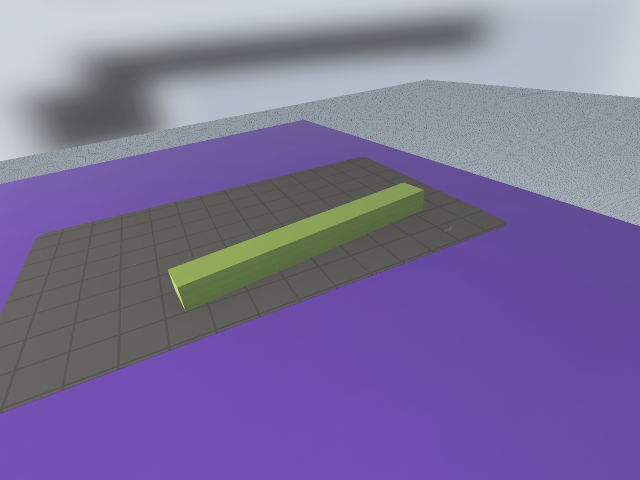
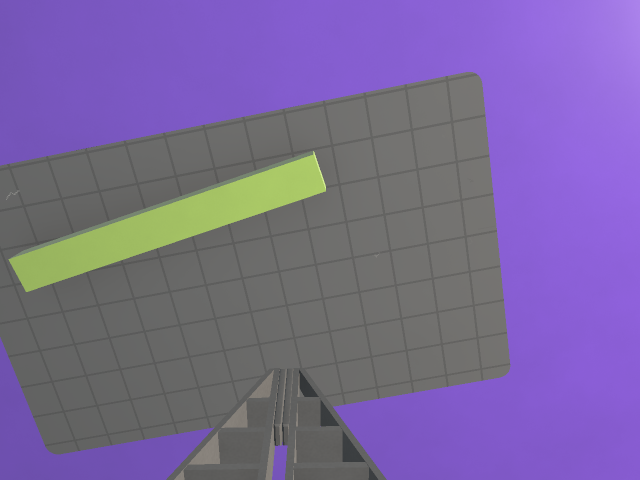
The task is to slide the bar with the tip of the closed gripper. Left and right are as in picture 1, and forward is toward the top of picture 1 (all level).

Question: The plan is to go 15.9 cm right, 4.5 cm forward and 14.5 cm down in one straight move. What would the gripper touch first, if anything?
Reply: Nothing
